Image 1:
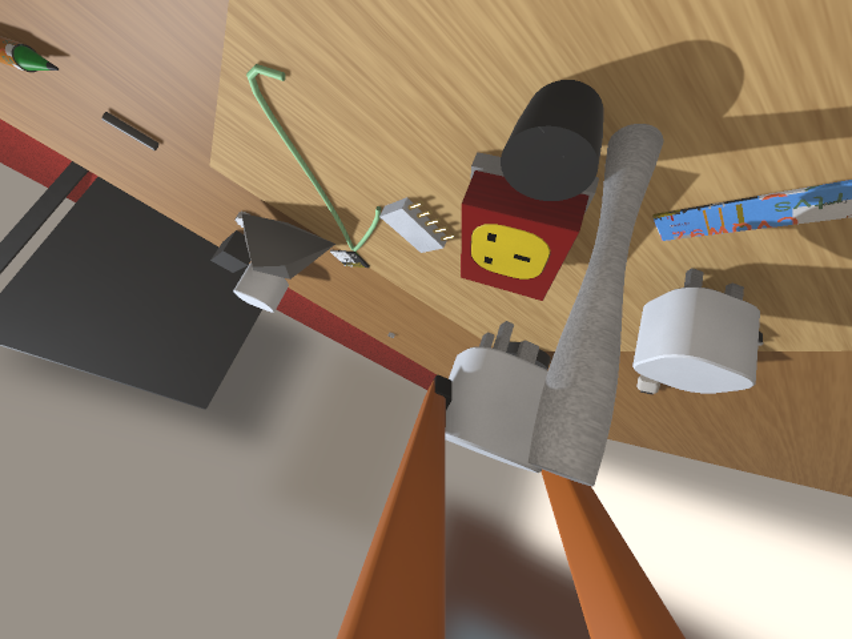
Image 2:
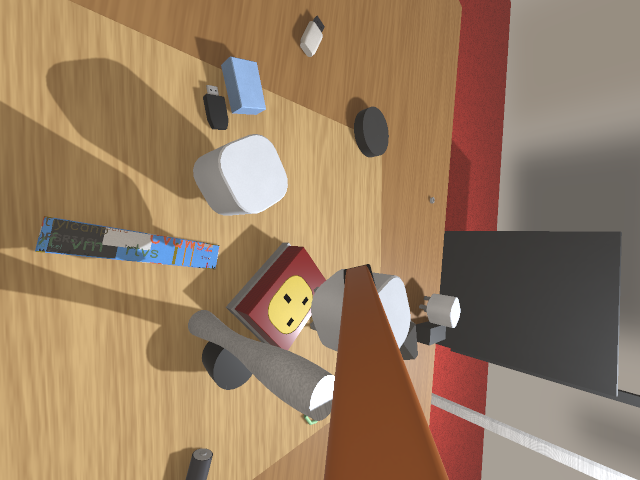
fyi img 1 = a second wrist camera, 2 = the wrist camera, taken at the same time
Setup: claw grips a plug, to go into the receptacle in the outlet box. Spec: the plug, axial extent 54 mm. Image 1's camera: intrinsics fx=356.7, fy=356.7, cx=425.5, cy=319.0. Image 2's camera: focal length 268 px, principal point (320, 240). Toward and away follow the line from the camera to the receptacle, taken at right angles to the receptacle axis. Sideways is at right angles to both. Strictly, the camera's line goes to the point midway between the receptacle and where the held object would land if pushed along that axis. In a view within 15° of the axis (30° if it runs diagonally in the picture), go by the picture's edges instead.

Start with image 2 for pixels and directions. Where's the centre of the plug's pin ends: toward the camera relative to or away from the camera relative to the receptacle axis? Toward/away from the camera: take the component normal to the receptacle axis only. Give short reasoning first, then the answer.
Image 2: tip at (319, 302), receptacle at (292, 304)
Image 1: tip at (515, 337), receptacle at (507, 254)
Let g be the gap along the axis, d the offset away from image 2's camera, and s the offset downward in image 2
s ≈ -6.9 mm
In image 2 it looks 17.6 mm out along the axis: 0.67 g + 0.74 d + 0.02 s = 17.6
In image 1 it looks 15.9 mm across the axis (right is positive): -0.87 d - 0.49 s = 15.9
Solving: g = 42.4 mm, d = -14.4 mm
Answer: Toward

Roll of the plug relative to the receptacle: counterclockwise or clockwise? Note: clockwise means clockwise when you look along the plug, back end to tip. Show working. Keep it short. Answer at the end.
Across its tip, its midline runs from (315, 288) to (324, 316)
Matched to the receptacle, that would run from (311, 291) to (327, 312)
So it's rolled about 17° clockwise
Answer: Clockwise

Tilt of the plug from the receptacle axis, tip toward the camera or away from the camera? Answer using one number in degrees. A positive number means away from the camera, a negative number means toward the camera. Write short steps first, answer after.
Tip at (319, 302)
50 mm back along its center line: (384, 319)
If it were straight, that would be at (384, 319)
The difference has a component of 0.0 px away from the camera
At about 0.92 px/mm, that's 0.0 / 0.92 = 0.0 mm
Its back end leans asin(0.0 / 50) = 0° that way
Answer: 0
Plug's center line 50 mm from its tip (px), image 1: (484, 442)
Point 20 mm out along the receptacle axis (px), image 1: (496, 287)
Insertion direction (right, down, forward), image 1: [0.35, -0.88, 0.31]
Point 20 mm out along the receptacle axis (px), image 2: (308, 309)
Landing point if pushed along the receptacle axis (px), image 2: (281, 292)
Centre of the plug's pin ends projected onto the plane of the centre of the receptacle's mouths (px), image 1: (538, 262)
